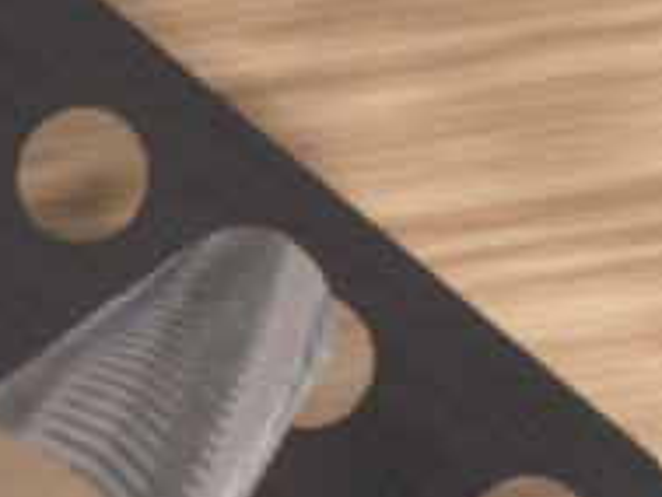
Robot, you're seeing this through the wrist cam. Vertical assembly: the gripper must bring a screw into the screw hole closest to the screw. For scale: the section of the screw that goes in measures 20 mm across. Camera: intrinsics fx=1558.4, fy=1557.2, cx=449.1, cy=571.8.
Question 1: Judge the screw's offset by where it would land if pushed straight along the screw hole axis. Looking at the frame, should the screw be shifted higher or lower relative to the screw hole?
Lower
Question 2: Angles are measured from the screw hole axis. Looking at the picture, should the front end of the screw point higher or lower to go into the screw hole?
lower
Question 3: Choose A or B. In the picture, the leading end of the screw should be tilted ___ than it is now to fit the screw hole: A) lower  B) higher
A
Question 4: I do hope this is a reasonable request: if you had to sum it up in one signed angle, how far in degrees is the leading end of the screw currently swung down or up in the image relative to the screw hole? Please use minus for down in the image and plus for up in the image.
+16.1°
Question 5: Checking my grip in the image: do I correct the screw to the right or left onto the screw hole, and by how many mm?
Left, 1 mm
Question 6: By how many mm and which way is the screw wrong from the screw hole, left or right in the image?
1 mm right
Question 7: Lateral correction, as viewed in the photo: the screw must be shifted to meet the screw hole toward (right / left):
Left
